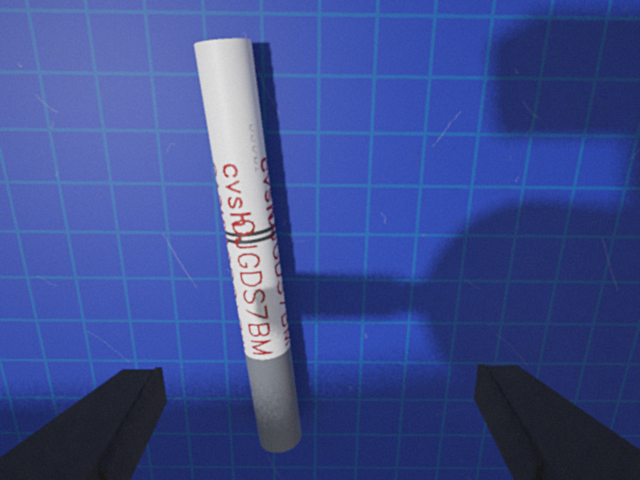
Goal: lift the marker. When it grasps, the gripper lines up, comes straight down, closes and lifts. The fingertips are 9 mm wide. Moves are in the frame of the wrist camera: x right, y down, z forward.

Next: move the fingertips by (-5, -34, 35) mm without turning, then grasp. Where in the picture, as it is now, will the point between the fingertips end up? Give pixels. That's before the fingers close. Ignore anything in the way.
(302, 232)

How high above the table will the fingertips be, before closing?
19 mm

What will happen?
The fingers miss it, and close on air.

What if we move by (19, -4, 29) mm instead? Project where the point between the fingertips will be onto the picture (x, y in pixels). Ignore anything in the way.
(384, 337)

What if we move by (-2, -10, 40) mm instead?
(314, 309)

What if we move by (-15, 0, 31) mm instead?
(269, 349)

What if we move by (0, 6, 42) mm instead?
(320, 361)

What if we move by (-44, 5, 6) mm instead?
(134, 395)

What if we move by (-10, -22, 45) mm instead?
(290, 270)

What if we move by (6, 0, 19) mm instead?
(341, 360)
